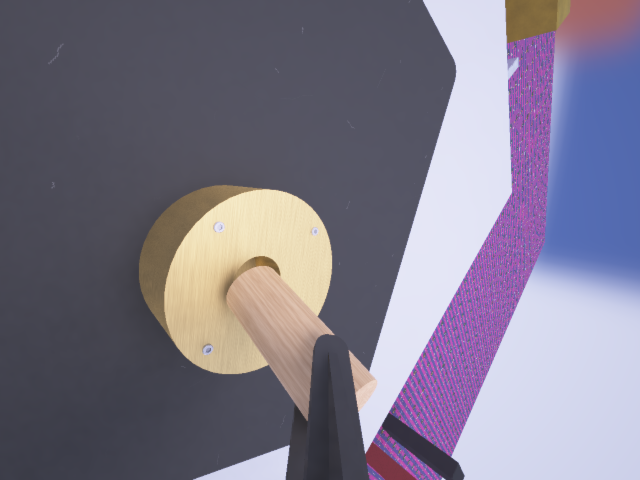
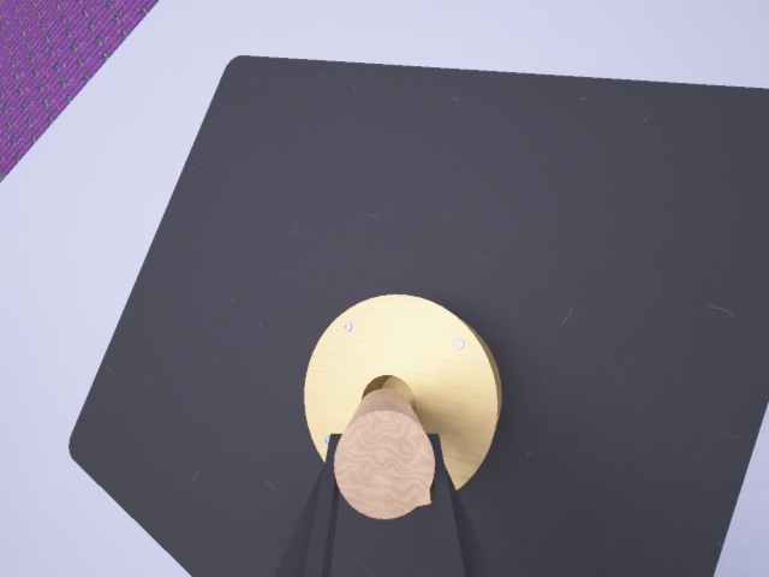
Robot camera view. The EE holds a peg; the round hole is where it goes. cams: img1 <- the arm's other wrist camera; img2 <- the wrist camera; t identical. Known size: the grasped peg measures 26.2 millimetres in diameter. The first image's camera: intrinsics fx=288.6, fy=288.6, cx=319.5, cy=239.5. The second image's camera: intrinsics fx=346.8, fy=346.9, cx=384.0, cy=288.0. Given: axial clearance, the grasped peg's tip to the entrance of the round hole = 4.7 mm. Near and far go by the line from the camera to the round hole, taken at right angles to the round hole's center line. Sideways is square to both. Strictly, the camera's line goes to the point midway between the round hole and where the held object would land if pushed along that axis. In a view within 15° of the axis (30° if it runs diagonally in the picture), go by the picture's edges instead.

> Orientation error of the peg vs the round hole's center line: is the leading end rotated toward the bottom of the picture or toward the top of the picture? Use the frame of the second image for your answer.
up

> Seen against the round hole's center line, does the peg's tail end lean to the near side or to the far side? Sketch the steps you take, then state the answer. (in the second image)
Leading end at (384, 419)
50 mm back along its center line: (384, 447)
If it were straight, that would be at (328, 444)
The difference has a component of 47.4 px to the near side
At about 2.92 px/mm, that's 47.4 / 2.92 = 16.2 mm
Its tail end leans asin(16.2 / 50) = 19° that way, so its leading end points to the far side
Answer: near side
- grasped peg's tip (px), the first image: (252, 288)
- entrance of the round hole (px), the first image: (257, 282)
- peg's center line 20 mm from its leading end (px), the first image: (275, 317)
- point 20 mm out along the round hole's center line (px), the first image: (281, 295)
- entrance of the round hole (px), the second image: (387, 404)
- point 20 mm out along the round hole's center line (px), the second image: (371, 410)
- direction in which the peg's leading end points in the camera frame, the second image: [0.00, 0.20, 0.98]
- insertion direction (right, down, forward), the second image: [0.35, 0.18, 0.92]
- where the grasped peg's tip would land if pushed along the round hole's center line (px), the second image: (388, 417)
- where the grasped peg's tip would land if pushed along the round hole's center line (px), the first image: (247, 285)
